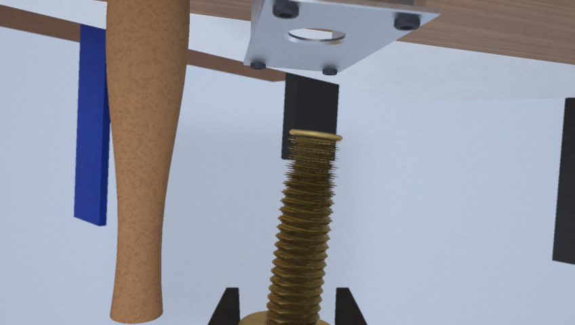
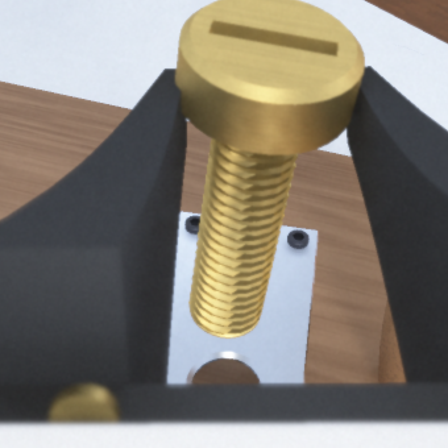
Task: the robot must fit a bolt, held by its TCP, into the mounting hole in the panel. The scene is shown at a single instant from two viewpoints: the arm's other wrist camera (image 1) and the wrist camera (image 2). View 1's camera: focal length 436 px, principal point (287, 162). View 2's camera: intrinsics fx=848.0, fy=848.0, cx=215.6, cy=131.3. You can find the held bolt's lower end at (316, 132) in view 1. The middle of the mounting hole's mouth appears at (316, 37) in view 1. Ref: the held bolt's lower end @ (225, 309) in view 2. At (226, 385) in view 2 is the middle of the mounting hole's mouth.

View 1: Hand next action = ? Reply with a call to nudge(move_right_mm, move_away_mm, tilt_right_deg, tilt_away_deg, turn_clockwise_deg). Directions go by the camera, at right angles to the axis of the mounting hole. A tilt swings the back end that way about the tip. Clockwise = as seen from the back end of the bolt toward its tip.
nudge(-1.4, -0.4, 4, 1, 0)
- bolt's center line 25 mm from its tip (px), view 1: (305, 218)
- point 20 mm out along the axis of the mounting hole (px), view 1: (312, 108)
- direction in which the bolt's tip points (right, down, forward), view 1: [0.13, -0.99, -0.03]
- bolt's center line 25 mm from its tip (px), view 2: (239, 229)
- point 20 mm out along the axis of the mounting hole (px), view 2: (230, 331)
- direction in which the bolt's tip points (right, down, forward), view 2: [-0.11, 0.76, 0.64]
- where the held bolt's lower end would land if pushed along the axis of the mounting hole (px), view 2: (220, 383)
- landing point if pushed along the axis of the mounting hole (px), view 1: (321, 38)
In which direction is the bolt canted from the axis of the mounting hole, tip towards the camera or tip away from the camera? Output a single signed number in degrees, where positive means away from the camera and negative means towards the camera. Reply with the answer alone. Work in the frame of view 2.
0
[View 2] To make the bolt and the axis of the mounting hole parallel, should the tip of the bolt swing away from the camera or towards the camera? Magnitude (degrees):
0°
